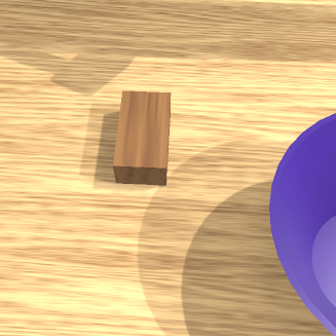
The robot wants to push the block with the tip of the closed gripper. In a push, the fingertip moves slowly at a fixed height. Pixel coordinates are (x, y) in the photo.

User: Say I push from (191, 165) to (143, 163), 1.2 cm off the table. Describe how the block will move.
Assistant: It slides, and turns clockwise by about 35° (seen from above).
